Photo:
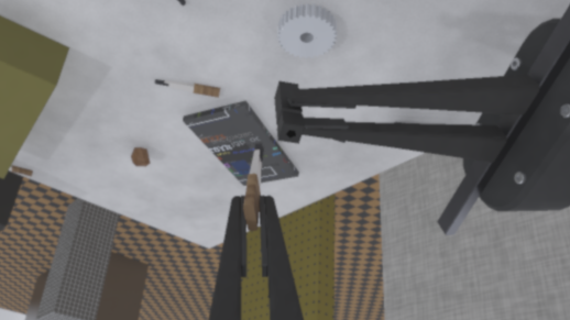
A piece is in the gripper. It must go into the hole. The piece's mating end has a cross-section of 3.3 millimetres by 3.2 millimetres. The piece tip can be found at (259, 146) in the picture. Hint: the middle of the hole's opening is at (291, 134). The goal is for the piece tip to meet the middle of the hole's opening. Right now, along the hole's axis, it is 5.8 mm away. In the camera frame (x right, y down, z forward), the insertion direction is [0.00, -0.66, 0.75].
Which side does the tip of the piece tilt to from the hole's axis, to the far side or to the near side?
Far side
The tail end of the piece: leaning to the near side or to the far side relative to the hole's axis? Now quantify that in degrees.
Near side, 11 degrees
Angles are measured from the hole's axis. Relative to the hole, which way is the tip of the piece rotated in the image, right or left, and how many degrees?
Right, 4 degrees
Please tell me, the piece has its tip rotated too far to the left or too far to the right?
Too far to the right.
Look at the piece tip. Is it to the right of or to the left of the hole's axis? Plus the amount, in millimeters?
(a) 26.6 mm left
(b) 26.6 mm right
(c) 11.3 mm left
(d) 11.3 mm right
c
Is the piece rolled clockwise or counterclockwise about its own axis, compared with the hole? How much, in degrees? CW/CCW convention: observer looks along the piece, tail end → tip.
Hard to tell from this view: probably between 3 degrees counterclockwise and 36 degrees counterclockwise. I'd look again from closer, or from another side.
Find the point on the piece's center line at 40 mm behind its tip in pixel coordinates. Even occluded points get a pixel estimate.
(251, 211)
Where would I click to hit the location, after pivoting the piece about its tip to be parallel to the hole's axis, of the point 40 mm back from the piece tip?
(262, 232)
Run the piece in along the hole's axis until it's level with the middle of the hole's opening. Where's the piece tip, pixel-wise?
(258, 136)
